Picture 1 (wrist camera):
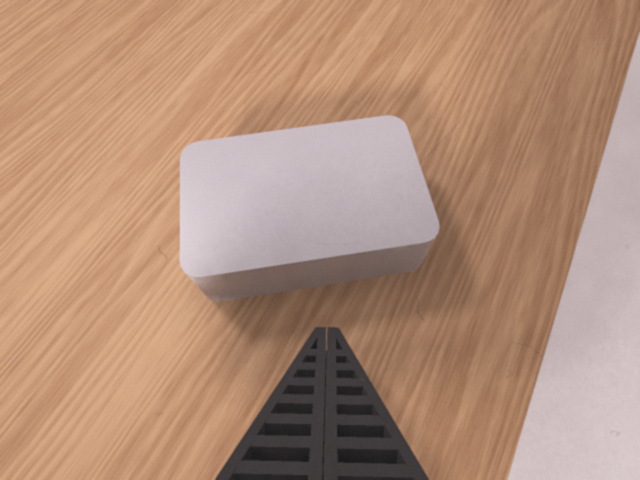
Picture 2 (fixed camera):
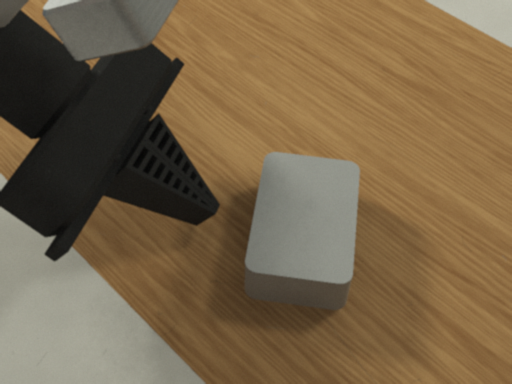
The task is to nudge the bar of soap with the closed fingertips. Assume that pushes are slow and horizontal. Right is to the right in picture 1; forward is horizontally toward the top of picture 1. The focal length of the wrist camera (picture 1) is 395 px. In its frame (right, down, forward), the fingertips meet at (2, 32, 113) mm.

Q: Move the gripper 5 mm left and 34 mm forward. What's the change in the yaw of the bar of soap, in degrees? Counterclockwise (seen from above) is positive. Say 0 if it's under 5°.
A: 0
